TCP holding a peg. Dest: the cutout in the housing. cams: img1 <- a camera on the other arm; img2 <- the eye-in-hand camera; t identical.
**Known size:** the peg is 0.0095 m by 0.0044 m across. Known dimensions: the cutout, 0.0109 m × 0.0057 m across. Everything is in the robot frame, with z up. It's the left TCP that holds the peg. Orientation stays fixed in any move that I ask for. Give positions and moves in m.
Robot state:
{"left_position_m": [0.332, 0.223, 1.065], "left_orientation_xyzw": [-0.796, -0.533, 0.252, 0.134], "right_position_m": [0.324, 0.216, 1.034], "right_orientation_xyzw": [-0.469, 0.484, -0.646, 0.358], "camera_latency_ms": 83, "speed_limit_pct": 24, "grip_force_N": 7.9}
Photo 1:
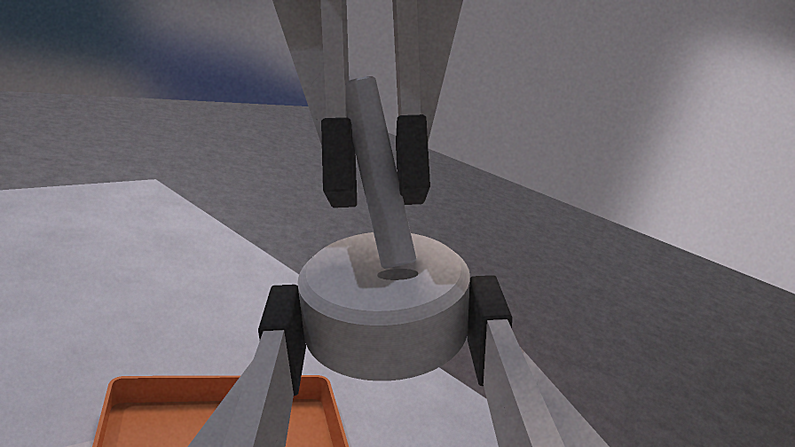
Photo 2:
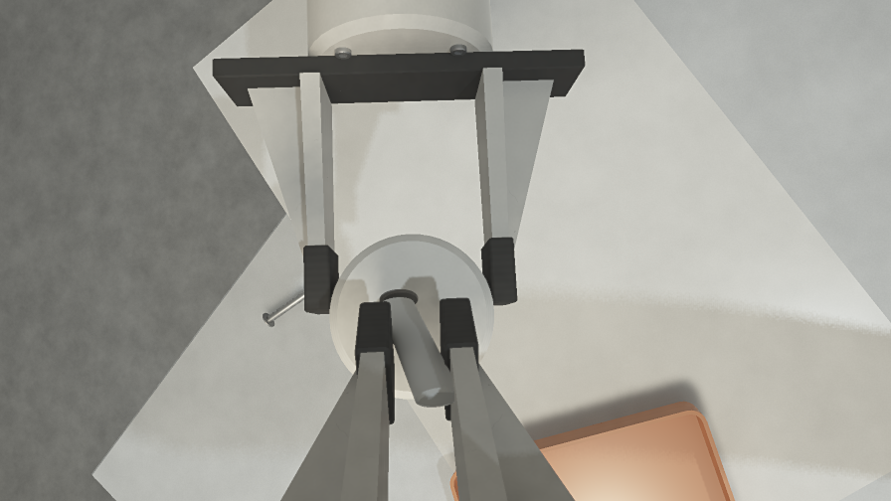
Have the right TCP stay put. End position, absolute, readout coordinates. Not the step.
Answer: [0.324, 0.216, 1.034]
